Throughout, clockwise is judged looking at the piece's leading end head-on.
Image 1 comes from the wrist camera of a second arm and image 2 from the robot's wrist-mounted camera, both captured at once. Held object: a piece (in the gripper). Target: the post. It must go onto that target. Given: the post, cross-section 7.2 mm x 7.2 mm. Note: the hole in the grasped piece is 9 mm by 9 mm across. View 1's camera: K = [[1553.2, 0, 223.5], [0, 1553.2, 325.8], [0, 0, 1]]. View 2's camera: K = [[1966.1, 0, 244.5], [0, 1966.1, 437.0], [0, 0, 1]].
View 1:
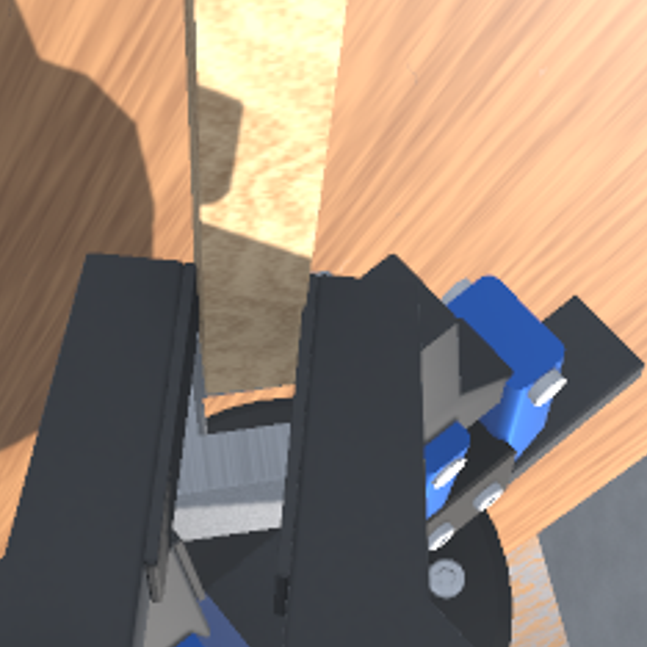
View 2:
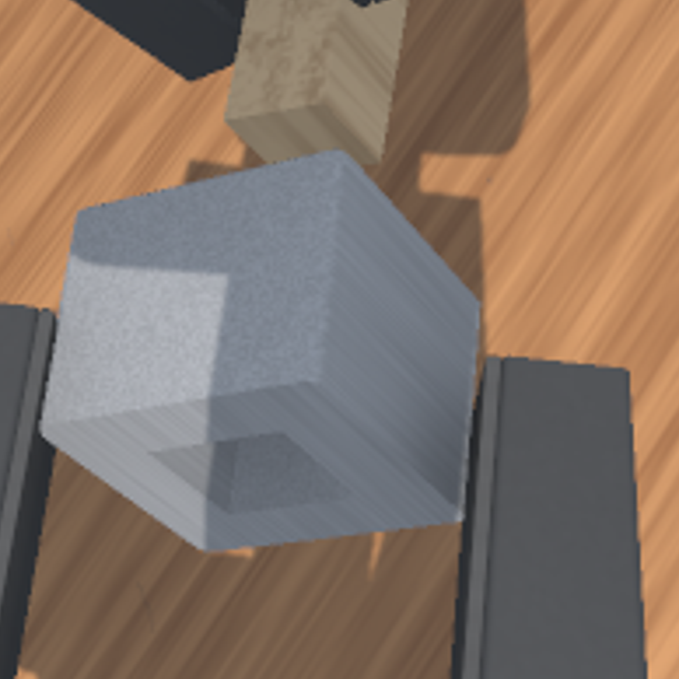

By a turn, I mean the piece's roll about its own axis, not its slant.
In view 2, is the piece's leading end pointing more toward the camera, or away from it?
away
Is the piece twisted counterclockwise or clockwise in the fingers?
clockwise
